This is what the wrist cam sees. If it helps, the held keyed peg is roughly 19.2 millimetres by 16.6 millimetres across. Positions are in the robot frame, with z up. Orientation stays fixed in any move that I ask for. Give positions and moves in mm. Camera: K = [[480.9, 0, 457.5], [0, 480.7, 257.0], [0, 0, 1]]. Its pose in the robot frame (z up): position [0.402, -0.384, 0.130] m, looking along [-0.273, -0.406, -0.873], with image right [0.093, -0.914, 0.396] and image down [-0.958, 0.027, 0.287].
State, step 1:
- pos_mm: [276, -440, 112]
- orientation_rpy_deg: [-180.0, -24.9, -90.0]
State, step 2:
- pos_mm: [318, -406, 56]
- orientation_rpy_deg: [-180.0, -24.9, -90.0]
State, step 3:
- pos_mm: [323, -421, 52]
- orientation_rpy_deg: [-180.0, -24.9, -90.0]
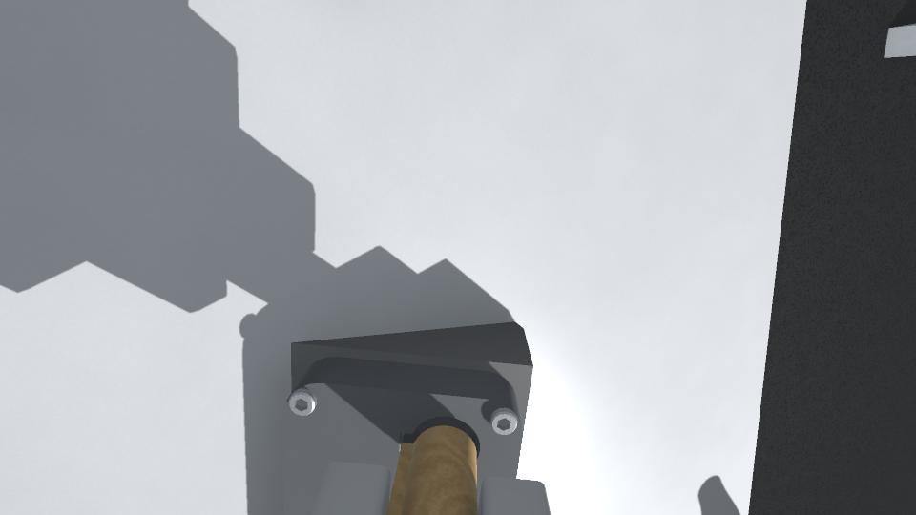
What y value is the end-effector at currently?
-421 mm
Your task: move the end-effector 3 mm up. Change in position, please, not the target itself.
[0, 0, 3]
